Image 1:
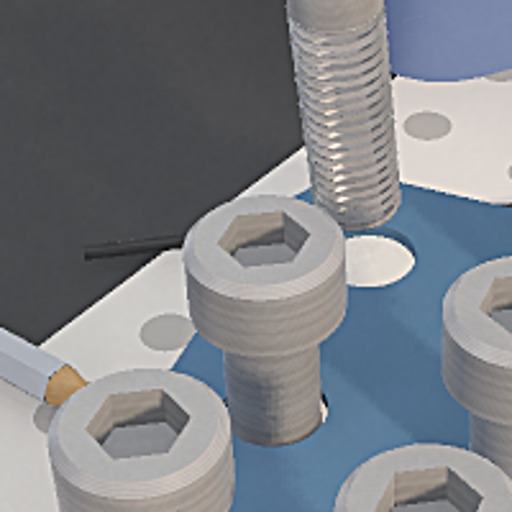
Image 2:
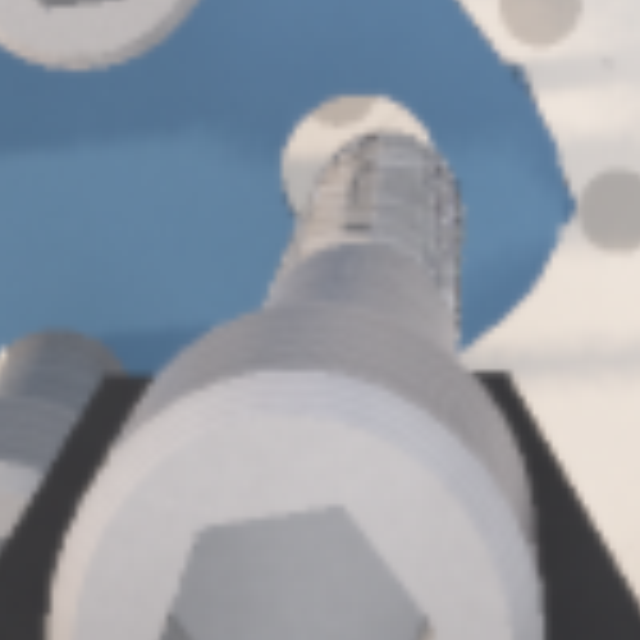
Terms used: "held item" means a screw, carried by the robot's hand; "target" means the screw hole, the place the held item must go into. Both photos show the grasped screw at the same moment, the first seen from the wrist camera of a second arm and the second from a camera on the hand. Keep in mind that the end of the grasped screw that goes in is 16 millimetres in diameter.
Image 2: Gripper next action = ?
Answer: Swing the screw's rear end 4° to the right and 7° away from the viewer, pivoting on its tip. Shift the screw 3 mm to the left. Then guide it straight in.
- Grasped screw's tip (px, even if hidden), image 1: (357, 202)
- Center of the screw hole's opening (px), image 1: (367, 255)
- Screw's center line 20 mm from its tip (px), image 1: (348, 120)
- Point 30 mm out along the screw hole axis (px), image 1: (365, 121)
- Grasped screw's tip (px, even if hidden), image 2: (387, 205)
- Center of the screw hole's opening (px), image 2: (359, 174)
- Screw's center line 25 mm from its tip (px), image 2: (373, 273)
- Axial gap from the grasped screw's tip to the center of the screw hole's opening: 10 mm
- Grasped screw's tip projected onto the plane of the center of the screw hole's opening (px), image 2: (386, 172)
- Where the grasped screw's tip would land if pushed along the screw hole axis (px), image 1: (358, 246)
